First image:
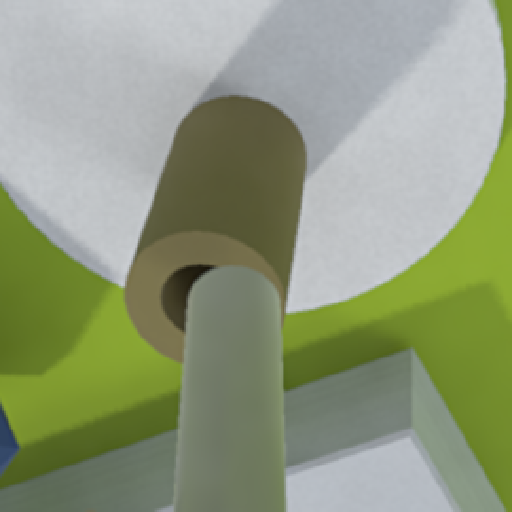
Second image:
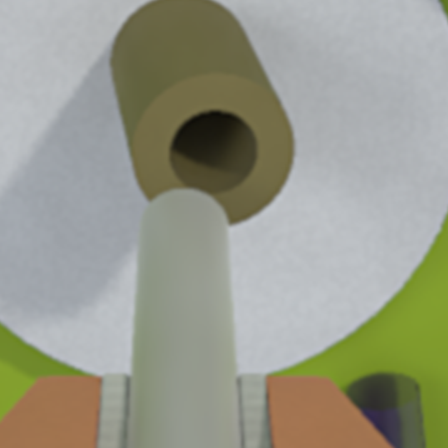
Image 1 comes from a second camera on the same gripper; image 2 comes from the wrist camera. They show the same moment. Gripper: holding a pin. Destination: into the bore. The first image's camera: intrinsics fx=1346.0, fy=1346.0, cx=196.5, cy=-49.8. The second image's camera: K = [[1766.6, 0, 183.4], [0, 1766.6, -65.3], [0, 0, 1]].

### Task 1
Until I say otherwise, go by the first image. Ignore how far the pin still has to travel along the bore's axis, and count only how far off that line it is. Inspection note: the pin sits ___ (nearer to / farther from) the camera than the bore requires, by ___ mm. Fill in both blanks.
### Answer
Nearer to, 5.4 mm

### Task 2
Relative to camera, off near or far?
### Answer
Near

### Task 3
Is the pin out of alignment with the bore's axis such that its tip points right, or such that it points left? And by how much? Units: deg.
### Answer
left, 6°

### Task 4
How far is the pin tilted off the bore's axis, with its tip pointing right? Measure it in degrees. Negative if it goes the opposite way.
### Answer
-6

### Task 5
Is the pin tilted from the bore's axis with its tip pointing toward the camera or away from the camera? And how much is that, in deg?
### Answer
away, 2°

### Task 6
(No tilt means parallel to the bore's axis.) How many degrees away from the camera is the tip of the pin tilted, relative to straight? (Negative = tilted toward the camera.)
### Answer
2°

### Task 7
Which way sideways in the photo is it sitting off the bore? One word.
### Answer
right

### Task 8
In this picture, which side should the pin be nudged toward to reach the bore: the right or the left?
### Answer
It should be nudged toward the left.
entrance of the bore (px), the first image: [204, 301]
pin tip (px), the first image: [233, 305]
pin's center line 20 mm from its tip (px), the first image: [230, 465]
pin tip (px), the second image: [183, 230]
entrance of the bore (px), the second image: [213, 152]
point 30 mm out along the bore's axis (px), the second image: [263, 289]
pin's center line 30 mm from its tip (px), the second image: [183, 394]
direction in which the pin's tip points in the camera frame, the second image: [0.00, -0.25, 0.97]
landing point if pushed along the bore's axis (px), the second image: [175, 202]
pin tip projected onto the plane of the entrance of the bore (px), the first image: [242, 261]

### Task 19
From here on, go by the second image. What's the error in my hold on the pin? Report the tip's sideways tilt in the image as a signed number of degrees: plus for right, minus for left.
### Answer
6°
